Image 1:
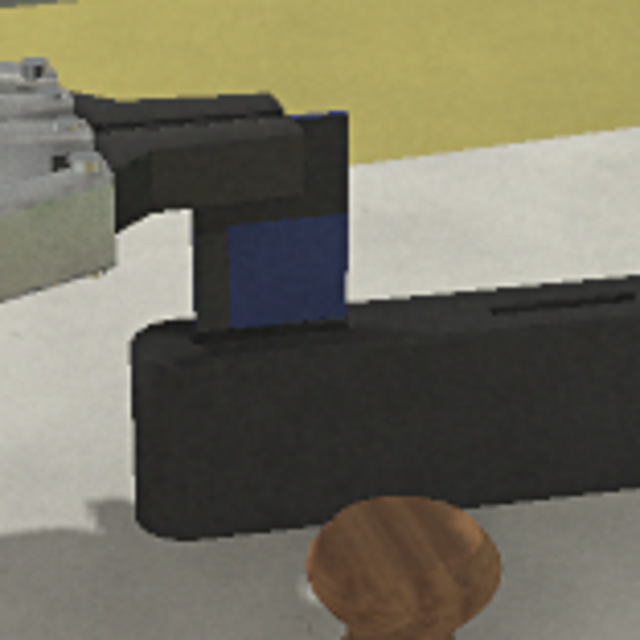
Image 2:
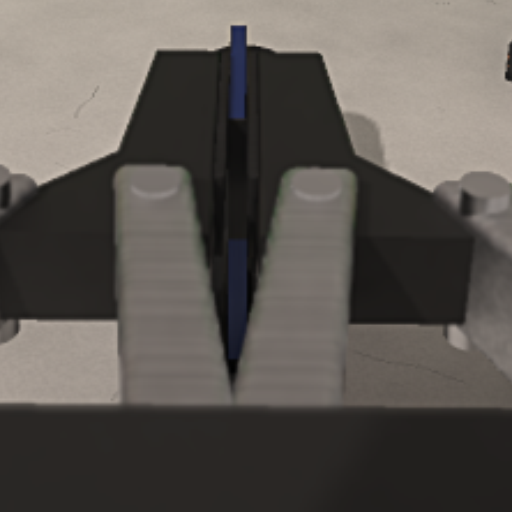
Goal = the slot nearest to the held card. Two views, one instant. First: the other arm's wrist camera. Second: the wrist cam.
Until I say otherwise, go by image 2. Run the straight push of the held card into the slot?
Yes. It's lined up and straight, so push it straight in.
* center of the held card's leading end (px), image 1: (271, 322)
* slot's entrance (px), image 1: (271, 331)
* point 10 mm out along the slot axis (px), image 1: (271, 270)
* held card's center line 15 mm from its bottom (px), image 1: (270, 230)
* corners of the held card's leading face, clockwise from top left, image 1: (194, 328), (343, 312), (347, 317), (197, 333)
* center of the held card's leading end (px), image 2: (238, 293)
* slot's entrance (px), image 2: (239, 302)
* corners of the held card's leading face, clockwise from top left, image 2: (231, 237), (247, 237), (246, 360), (228, 360)
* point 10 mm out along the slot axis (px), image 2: (240, 236)
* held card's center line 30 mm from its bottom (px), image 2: (238, 83)
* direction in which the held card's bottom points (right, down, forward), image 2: [-0.01, 0.93, 0.37]
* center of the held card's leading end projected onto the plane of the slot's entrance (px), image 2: (238, 302)
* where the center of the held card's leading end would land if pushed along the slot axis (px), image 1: (271, 331)
